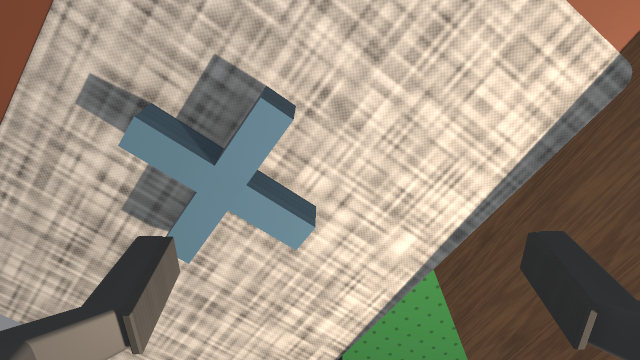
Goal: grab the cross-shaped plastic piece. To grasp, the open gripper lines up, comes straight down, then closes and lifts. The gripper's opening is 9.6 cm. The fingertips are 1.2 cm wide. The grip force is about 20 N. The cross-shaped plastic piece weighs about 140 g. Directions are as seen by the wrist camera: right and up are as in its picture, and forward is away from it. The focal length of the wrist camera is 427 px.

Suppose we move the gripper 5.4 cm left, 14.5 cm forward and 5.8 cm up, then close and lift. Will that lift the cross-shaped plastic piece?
No.

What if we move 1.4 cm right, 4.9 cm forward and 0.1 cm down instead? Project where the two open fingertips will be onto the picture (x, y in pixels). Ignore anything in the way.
(254, 233) and (500, 231)

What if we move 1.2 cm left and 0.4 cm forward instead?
(141, 251) and (474, 247)

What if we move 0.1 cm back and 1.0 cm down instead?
(176, 291) and (525, 288)

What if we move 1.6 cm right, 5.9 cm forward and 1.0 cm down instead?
(264, 253) and (495, 250)

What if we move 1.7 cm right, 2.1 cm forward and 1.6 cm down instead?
(249, 291) and (544, 288)

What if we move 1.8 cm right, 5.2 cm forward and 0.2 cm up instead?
(265, 226) and (506, 223)

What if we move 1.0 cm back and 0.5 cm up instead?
(164, 241) and (542, 237)

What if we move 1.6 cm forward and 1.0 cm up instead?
(194, 213) and (498, 210)
